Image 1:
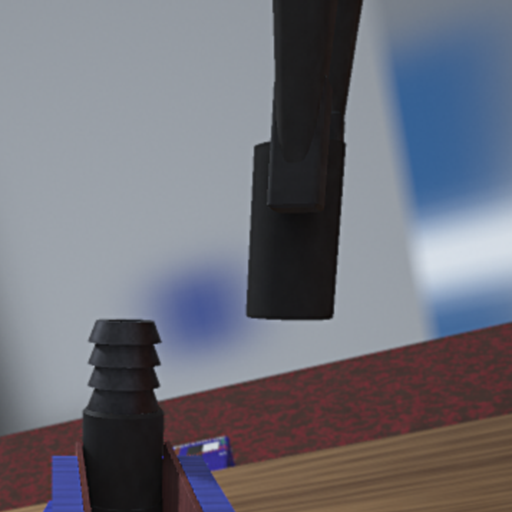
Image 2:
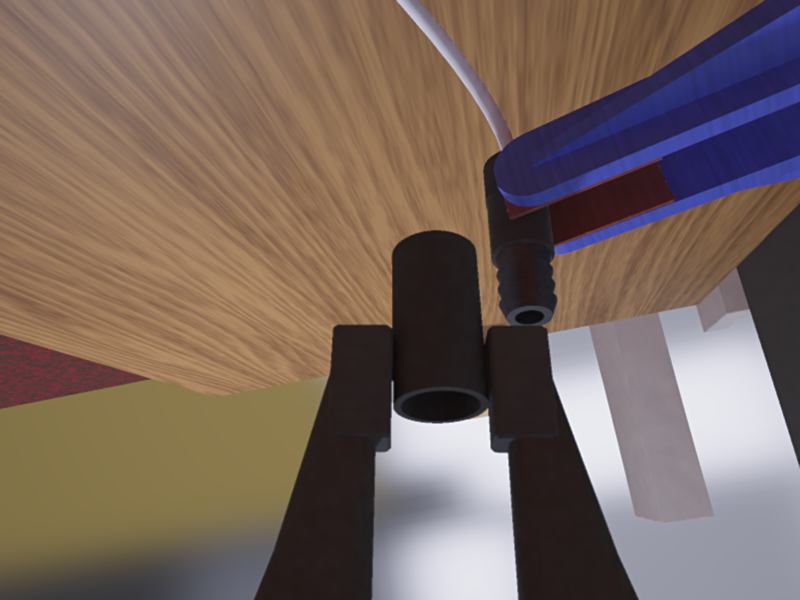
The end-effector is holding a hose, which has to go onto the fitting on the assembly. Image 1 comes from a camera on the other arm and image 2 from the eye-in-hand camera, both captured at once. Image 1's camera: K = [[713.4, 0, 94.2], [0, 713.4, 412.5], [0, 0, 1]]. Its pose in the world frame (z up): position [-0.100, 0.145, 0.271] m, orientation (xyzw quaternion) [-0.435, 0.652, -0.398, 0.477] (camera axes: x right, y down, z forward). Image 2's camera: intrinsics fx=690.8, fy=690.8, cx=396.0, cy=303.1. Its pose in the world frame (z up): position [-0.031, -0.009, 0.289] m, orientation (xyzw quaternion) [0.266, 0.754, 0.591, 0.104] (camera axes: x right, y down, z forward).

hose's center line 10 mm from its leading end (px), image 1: (292, 259)
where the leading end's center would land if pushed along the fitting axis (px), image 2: (433, 253)
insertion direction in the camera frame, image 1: [-0.01, 0.98, 0.19]
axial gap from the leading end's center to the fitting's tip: 0.2 mm
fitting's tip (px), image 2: (529, 317)
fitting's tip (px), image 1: (125, 320)
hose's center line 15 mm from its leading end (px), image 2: (437, 329)
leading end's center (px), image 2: (433, 254)
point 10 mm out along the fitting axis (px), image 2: (534, 361)
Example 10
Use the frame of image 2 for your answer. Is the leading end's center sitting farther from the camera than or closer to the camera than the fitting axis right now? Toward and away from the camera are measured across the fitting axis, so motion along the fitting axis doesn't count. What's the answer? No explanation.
closer
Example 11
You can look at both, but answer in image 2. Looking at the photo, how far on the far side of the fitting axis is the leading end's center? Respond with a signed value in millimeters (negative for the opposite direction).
-25.6
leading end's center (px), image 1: (288, 317)
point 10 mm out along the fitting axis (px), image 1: (126, 257)
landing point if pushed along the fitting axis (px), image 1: (288, 319)
